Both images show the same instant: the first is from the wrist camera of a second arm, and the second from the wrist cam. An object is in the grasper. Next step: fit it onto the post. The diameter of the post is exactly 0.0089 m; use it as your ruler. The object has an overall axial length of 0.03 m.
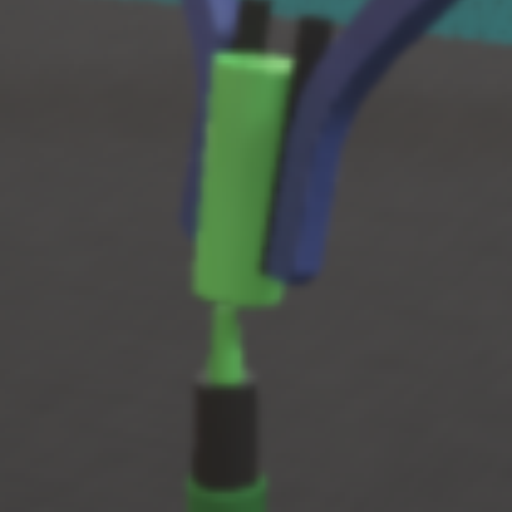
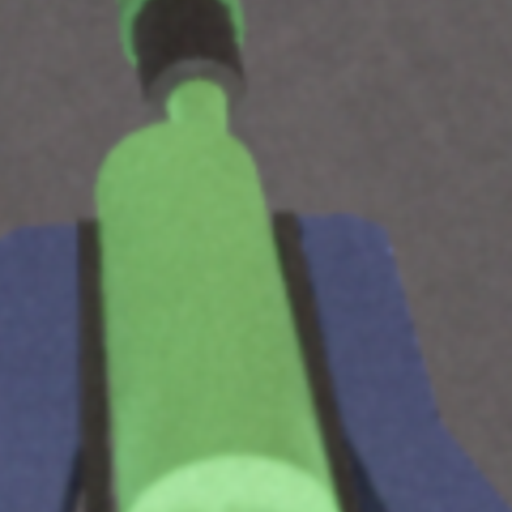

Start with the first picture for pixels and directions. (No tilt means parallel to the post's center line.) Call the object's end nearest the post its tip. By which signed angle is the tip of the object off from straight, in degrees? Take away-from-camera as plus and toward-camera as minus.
-5.1°
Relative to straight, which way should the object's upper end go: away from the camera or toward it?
Its upper end should go toward the camera.
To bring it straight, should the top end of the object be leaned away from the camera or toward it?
Lean it 5.1 degrees toward the camera.
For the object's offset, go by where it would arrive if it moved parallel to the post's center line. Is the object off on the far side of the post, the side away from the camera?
No
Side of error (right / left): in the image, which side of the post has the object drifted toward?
Right
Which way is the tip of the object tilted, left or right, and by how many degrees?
Left, 5.5 degrees
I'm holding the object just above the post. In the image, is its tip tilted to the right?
No
